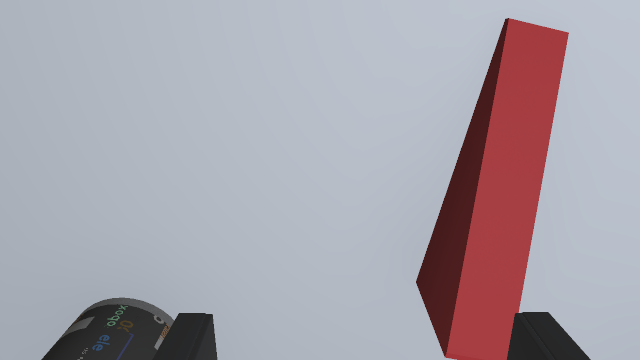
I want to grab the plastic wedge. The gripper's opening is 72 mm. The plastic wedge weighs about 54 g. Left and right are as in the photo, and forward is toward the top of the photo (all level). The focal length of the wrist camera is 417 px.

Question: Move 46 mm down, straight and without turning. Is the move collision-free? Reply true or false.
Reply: false
